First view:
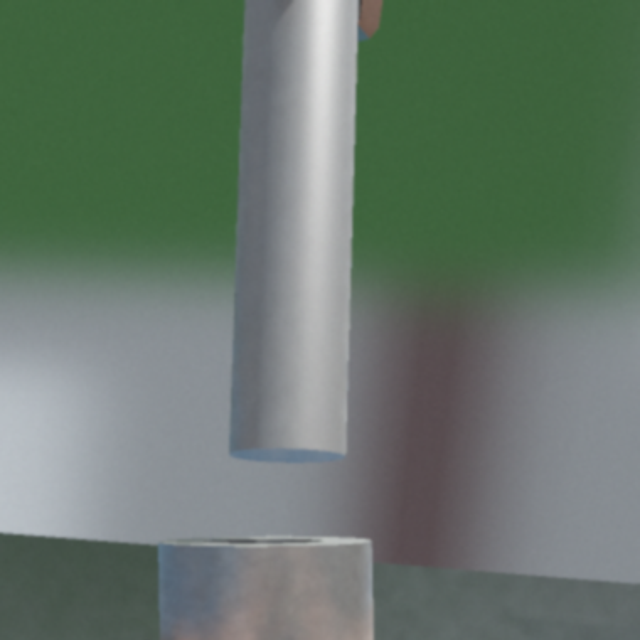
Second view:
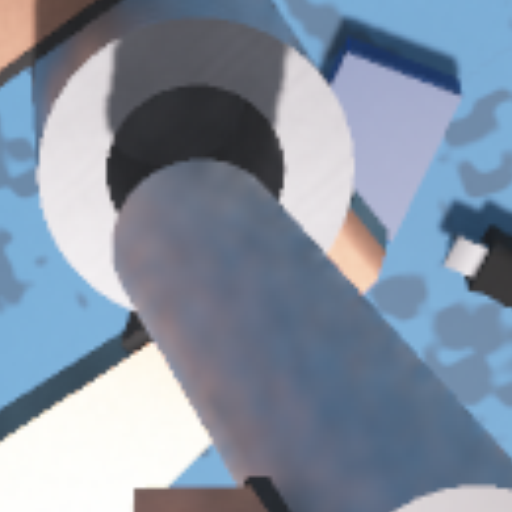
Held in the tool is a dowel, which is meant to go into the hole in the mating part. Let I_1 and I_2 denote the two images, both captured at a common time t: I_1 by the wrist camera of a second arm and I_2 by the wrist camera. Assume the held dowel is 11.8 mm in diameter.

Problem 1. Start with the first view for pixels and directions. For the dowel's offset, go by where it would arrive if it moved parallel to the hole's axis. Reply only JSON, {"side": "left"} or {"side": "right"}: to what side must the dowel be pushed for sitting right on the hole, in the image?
{"side": "left"}
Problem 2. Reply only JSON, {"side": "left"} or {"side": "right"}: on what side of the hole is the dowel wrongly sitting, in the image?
{"side": "right"}
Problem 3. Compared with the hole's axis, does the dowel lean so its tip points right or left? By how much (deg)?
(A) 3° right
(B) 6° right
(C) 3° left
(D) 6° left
C
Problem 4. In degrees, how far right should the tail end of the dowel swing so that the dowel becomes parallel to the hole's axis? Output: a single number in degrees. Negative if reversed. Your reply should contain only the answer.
-3
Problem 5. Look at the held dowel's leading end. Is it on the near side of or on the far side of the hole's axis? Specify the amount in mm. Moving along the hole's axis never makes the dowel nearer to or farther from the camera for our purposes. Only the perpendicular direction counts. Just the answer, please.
1.5 mm to the near side
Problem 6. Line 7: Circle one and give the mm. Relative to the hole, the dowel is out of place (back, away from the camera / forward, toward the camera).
Forward, toward the camera, 1.5 mm
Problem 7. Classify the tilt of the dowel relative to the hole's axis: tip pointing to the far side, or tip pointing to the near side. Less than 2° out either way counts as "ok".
Near side
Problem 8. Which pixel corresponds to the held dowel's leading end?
(286, 455)
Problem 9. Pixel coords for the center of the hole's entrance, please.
(262, 541)
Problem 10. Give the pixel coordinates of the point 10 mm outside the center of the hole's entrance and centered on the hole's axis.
(260, 447)
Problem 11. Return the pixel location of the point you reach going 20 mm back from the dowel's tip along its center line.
(292, 269)
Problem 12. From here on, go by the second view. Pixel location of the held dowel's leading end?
(198, 244)
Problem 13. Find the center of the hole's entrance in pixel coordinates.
(195, 171)
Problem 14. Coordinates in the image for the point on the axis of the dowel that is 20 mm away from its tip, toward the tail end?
(261, 330)
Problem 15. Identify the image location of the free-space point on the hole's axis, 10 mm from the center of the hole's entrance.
(206, 205)
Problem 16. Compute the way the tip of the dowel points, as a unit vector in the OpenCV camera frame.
[-0.01, -0.22, 0.98]
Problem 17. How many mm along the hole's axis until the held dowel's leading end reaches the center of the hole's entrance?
9.0 mm
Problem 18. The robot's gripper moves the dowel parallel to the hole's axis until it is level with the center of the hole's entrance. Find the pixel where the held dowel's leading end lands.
(188, 212)
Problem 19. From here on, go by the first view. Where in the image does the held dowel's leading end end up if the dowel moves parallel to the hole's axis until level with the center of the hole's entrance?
(287, 541)
